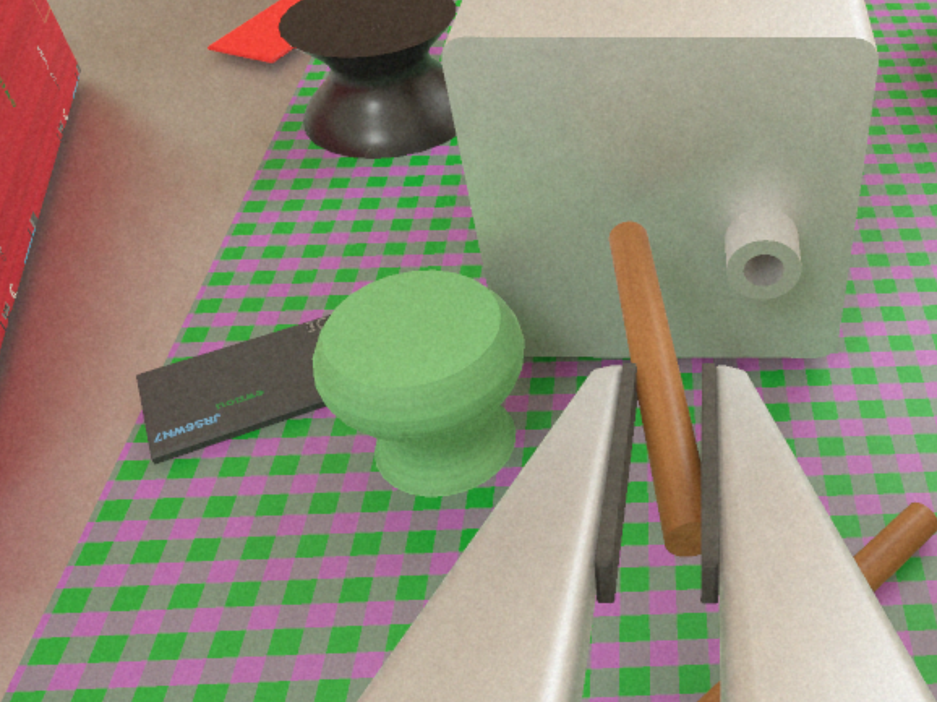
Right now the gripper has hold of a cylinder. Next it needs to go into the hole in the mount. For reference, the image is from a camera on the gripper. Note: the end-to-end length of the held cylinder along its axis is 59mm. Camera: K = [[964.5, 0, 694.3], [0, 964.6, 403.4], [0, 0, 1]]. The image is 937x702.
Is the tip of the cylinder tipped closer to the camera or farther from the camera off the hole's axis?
farther

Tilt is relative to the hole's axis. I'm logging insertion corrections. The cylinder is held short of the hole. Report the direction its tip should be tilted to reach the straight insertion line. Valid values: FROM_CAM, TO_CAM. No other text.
TO_CAM

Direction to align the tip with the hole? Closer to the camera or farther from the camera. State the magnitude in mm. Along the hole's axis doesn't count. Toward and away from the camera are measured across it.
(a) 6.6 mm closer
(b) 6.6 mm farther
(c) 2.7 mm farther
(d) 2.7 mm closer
b

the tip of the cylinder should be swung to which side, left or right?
right

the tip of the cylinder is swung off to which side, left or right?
left
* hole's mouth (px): [763, 270]
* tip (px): [628, 238]
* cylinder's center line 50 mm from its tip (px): [678, 478]
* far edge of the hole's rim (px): [762, 286]
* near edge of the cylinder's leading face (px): [627, 221]
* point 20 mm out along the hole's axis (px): [769, 358]
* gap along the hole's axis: 0.7 mm
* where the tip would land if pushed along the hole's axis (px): [628, 235]
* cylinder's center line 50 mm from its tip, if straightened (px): [604, 496]
